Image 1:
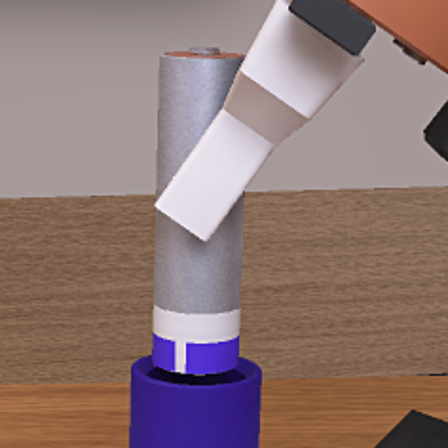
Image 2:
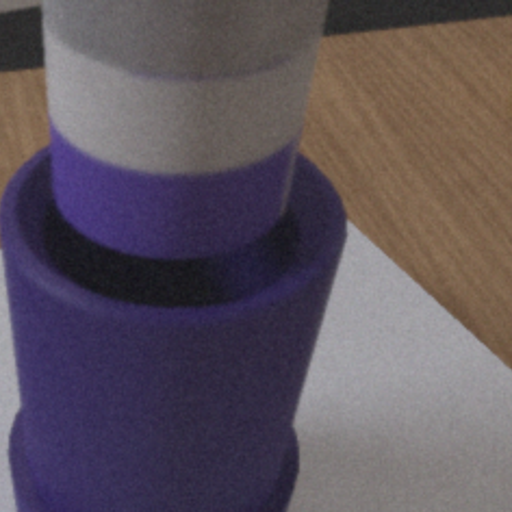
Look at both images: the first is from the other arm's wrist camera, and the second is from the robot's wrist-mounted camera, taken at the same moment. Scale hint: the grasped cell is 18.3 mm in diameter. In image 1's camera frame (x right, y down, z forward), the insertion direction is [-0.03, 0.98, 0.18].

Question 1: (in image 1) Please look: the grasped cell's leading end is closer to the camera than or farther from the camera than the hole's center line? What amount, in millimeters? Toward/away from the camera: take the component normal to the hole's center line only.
Closer, 0.2 mm

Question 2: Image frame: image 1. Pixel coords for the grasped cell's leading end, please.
(195,362)

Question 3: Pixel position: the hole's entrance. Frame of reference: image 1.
(196,367)

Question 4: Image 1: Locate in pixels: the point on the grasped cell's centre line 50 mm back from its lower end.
(202,127)

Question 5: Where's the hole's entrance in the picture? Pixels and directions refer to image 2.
(172,204)

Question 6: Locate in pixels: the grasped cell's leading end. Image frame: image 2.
(170,189)

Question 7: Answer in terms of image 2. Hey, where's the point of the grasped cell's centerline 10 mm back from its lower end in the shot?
(179,56)

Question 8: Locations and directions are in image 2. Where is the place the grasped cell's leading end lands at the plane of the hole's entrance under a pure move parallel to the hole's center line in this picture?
(169,202)

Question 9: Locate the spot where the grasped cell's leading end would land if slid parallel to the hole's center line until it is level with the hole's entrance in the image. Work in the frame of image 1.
(195,368)
